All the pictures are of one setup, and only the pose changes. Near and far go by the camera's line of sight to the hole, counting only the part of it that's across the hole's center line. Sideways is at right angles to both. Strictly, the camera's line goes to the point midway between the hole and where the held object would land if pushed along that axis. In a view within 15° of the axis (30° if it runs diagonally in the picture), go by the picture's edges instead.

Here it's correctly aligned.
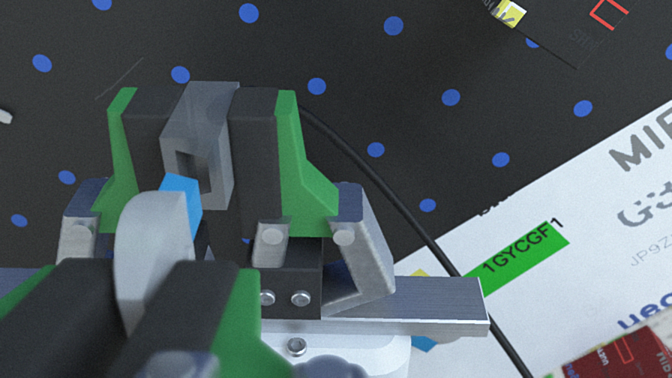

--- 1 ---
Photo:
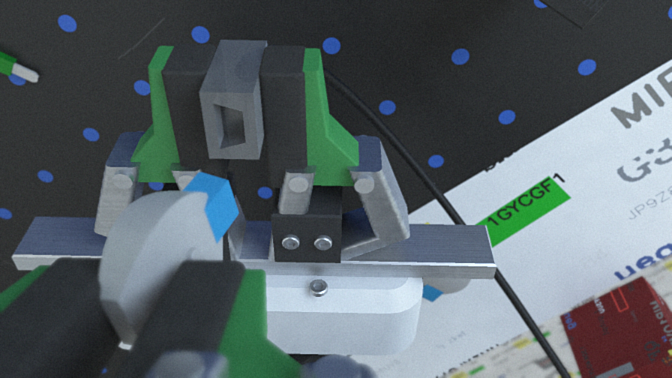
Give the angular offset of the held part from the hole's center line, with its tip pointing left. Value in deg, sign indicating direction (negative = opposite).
-17
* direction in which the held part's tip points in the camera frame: [0.31, -0.57, 0.76]

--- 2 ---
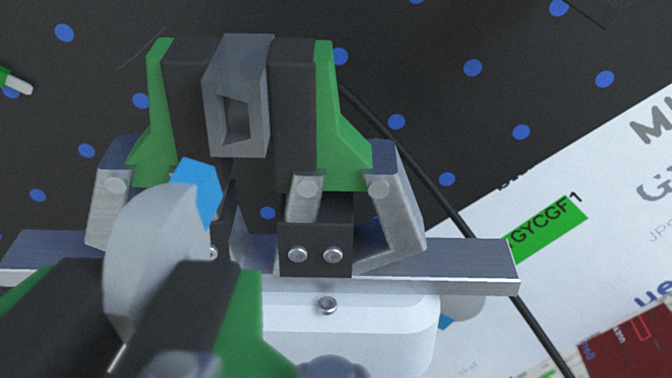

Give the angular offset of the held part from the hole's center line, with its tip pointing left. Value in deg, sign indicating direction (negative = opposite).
-6

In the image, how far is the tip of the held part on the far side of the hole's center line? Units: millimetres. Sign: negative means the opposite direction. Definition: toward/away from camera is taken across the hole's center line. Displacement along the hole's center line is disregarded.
+4.7

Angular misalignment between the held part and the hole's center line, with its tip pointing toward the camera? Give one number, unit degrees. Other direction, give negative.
+15
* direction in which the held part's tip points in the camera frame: [0.21, -0.71, 0.67]
